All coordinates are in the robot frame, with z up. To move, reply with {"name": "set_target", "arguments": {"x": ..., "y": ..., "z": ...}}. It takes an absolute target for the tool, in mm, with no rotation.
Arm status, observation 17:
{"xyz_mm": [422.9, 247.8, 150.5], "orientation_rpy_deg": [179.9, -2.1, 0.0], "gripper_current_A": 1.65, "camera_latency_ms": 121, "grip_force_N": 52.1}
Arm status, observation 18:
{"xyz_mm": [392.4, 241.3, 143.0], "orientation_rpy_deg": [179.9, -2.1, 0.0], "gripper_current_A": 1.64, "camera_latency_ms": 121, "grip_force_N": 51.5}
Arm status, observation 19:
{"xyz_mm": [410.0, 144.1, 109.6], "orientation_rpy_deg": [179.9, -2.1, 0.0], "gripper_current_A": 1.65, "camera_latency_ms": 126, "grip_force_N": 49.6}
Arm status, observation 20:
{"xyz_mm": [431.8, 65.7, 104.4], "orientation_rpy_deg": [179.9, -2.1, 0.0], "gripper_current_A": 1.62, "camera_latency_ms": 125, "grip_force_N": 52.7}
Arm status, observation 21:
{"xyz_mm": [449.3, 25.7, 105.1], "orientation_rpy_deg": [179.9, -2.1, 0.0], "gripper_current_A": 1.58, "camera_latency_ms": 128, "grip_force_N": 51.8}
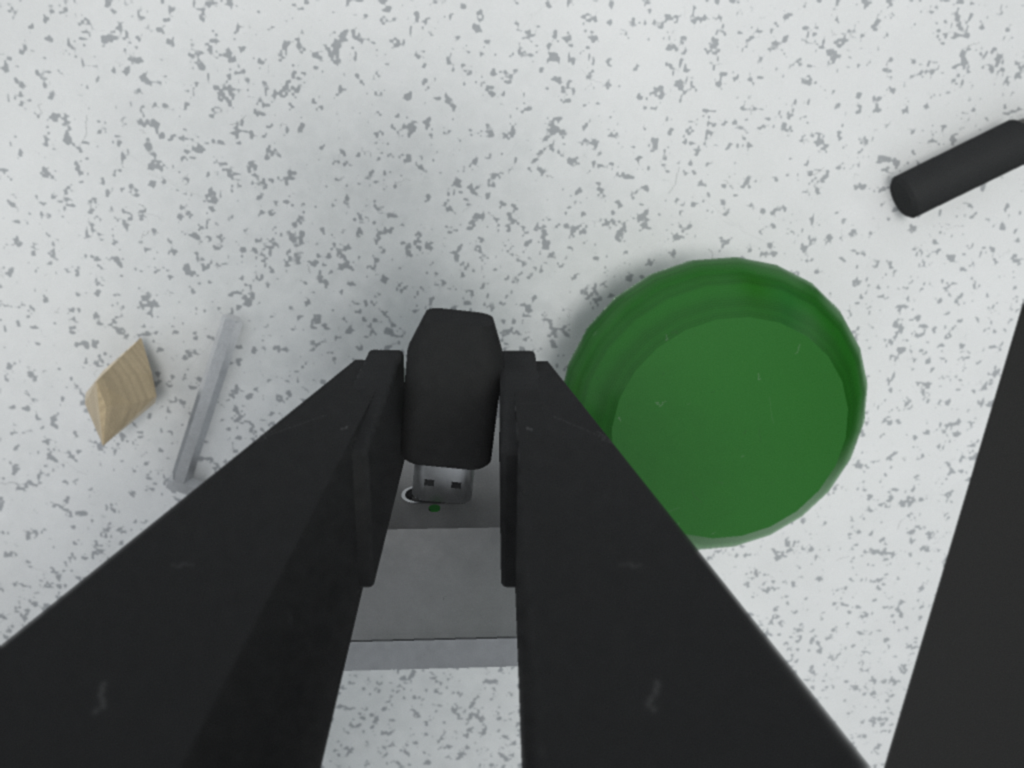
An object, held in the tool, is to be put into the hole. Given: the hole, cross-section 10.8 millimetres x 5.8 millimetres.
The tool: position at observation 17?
[422.9, 247.8, 150.5]
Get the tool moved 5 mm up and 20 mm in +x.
{"name": "set_target", "arguments": {"x": 469.3, "y": 25.7, "z": 110.1}}
